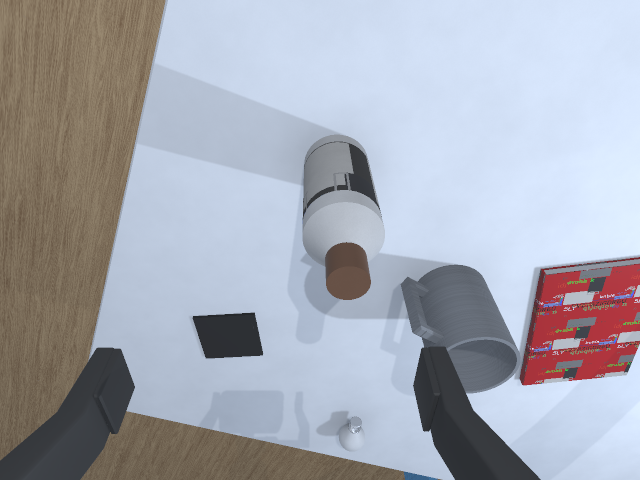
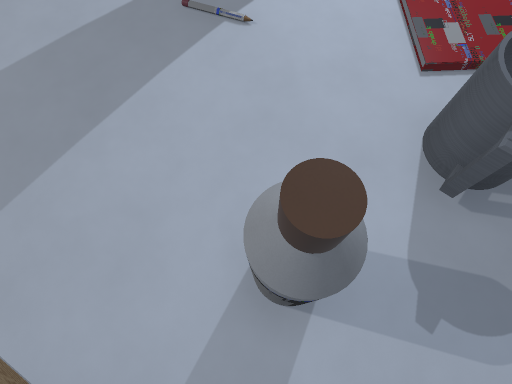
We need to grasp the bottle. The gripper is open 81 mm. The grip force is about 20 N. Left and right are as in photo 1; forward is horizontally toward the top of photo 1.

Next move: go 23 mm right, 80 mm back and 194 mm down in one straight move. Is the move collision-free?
No.
